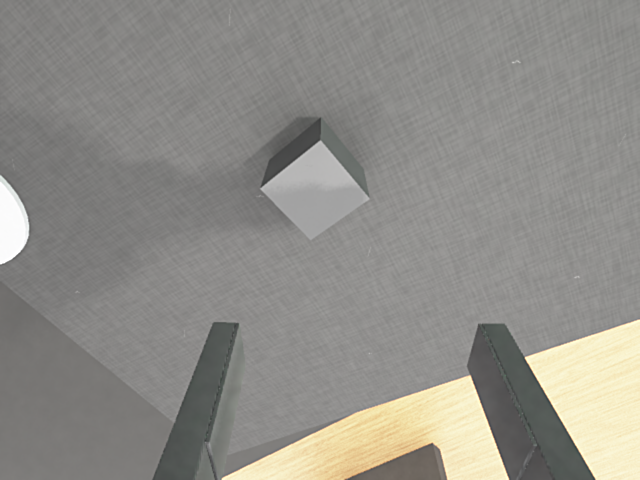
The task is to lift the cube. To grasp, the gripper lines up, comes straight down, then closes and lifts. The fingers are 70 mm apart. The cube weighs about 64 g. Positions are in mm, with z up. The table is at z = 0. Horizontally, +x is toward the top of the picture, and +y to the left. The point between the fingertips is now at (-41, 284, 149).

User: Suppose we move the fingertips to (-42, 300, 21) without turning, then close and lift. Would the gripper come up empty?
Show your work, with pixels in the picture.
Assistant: Open fingertips: (252, 177) and (374, 177)
Their height above the table: 21 mm
Way in: clear.
The fingers overlap it by 20 mm from their tips.
Width at the pads: 57 mm
Once gripped, the pads press on it head-on.
Weight: about 64 g
Center of mass: (316, 178), 1 mm horizontally from the middle of where it's gripped
The pads can hold that.
Answer: No.

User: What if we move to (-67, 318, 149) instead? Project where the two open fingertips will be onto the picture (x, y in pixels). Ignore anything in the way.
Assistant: (150, 397) and (355, 398)

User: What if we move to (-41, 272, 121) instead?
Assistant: (288, 286) and (480, 286)
